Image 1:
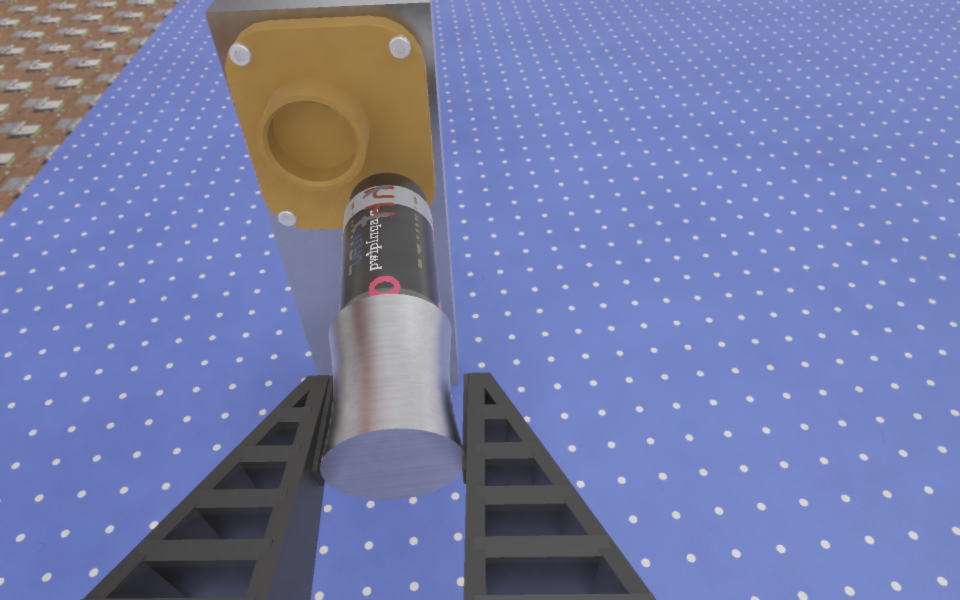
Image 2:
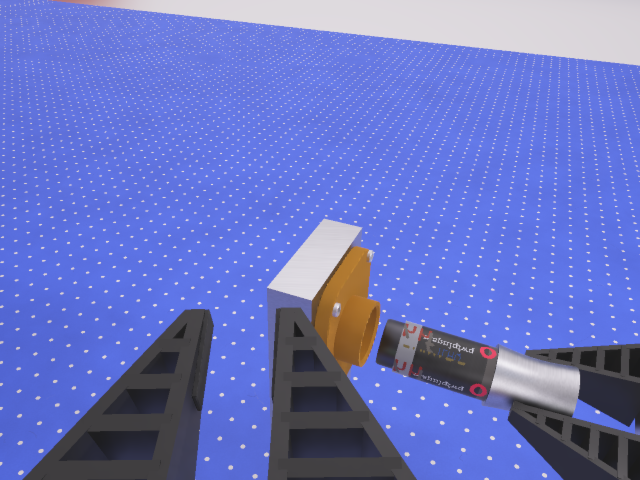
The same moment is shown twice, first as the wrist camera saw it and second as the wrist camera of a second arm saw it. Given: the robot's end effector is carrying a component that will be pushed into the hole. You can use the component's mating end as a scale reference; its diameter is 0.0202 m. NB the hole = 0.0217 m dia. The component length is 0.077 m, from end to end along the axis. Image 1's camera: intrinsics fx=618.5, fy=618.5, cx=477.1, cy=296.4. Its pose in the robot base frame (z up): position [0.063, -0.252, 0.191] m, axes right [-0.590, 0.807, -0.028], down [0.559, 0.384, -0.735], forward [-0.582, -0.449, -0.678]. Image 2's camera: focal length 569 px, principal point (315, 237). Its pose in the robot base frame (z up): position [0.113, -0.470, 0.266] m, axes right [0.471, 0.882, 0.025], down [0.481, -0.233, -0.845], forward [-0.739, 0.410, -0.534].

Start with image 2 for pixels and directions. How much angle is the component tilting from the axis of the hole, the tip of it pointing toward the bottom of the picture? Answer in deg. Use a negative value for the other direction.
-1
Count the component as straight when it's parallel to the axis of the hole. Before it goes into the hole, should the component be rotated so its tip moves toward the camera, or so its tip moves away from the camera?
It should be rotated so its tip moves away from the camera.
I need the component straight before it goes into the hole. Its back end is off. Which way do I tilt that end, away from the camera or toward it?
Toward the camera.
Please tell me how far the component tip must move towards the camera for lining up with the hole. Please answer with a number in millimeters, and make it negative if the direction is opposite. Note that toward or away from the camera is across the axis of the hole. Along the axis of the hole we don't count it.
23.7
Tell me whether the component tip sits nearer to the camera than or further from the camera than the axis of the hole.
further
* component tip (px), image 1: (388, 202)
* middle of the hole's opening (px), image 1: (312, 145)
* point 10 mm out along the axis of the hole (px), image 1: (305, 167)
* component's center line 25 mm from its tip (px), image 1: (389, 268)
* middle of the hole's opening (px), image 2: (370, 334)
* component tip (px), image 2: (382, 340)
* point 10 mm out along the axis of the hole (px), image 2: (394, 341)
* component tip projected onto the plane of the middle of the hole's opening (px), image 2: (379, 339)
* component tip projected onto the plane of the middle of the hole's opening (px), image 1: (388, 199)
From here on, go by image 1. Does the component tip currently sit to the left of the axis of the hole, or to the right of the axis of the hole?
right
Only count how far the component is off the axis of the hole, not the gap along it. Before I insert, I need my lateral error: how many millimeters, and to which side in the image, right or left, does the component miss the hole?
21.3 mm, right
